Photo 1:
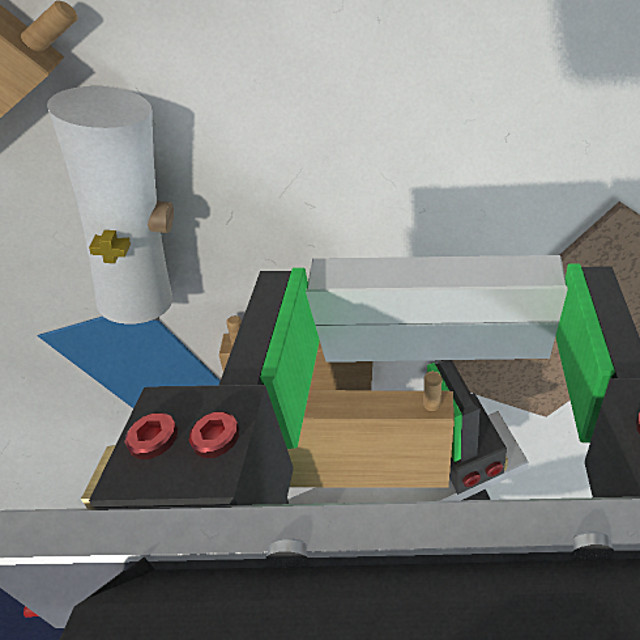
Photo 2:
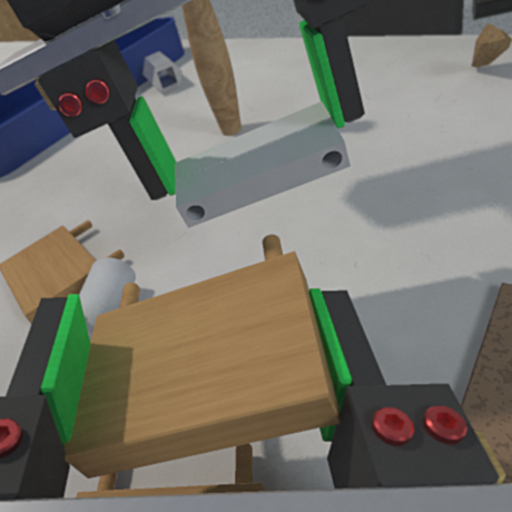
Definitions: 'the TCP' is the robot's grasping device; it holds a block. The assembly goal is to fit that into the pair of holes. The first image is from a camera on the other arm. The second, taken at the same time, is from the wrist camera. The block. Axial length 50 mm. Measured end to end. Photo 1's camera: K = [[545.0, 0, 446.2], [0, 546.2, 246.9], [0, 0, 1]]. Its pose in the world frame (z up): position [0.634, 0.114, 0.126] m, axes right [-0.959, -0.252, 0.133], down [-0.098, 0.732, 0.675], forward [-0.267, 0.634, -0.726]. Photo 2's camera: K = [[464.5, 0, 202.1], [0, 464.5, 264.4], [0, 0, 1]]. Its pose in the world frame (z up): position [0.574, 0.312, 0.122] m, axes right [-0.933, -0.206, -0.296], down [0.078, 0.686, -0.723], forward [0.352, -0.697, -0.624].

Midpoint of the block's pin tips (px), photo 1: (352, 376)
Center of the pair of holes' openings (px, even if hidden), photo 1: (438, 343)
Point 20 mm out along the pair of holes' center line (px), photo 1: (438, 389)
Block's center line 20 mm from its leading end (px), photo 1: (358, 420)
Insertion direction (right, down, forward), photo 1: [0.00, -0.69, -0.72]
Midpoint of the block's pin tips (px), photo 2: (198, 264)
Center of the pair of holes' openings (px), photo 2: (261, 187)
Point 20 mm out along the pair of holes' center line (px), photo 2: (273, 234)
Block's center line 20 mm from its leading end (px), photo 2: (197, 320)
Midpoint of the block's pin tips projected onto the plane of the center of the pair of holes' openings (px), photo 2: (195, 221)
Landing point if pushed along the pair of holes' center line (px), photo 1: (342, 334)
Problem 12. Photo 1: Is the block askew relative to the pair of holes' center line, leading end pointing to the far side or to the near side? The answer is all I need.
Far side
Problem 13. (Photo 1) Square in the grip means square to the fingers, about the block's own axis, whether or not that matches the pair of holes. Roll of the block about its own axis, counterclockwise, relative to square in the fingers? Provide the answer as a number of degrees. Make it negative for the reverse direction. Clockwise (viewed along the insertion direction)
23
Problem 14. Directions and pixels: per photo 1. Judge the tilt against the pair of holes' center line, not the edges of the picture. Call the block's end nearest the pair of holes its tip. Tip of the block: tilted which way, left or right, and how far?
3° to the right
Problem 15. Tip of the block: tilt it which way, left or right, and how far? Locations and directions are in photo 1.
3° to the left
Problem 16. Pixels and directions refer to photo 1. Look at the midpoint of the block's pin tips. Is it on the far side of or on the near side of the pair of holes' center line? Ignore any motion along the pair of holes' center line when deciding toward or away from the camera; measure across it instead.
Far side
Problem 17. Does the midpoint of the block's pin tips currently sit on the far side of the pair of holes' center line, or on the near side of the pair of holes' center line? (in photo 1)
Far side
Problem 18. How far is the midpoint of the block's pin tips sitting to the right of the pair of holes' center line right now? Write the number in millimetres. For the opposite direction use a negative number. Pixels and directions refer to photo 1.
-20.5
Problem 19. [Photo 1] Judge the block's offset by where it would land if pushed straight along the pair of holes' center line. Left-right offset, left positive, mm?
20.5 mm
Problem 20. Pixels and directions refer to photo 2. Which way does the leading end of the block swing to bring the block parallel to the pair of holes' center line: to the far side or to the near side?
Near side
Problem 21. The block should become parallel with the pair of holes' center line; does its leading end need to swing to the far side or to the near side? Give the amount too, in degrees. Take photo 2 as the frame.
4° to the near side
